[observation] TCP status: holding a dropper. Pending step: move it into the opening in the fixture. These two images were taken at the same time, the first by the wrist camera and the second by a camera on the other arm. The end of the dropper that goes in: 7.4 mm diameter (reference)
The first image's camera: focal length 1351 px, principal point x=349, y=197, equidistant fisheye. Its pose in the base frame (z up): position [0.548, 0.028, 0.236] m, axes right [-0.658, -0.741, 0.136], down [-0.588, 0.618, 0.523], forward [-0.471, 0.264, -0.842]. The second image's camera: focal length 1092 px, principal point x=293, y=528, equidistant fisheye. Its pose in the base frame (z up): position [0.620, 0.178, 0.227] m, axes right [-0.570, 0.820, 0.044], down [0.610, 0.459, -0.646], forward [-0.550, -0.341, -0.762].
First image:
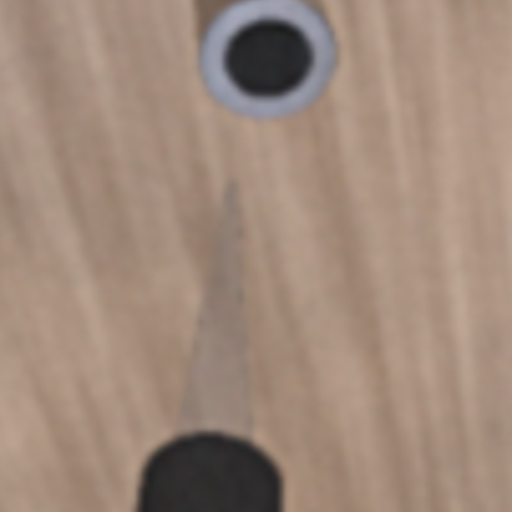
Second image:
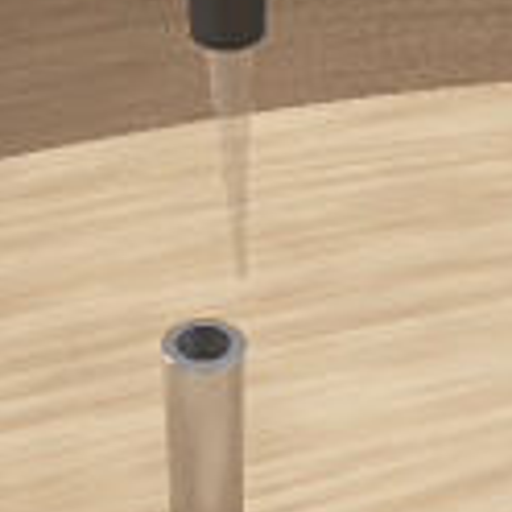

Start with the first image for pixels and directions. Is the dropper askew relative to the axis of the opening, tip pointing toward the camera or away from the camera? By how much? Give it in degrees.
Away, 5°

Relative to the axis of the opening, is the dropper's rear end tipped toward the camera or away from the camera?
Toward

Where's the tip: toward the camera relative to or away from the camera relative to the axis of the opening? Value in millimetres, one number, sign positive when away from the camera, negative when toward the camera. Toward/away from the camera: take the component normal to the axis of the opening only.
6

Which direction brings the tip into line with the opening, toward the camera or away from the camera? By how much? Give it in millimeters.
Toward, 6 mm

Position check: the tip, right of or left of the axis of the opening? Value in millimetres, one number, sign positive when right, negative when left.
-7

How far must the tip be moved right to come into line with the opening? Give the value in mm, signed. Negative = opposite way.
7

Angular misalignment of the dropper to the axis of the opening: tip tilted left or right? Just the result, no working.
Right

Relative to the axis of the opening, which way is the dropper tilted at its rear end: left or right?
Left
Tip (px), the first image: x=232, y=186
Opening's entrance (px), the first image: x=268, y=59
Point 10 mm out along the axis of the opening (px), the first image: x=275, y=95
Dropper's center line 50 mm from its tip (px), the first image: x=213, y=455
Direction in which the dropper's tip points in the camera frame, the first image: [-0.04, -0.46, 0.89]
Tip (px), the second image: x=241, y=279
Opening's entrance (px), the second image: x=203, y=343
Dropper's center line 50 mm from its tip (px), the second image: x=229, y=54
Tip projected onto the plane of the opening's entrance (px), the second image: x=240, y=358
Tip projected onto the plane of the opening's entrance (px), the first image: x=222, y=106

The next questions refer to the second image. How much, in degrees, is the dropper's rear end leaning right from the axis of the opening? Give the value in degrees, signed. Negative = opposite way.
-3

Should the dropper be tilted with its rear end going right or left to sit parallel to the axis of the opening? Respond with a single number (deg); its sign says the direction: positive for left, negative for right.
-3

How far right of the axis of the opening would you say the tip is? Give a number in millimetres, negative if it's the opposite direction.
7
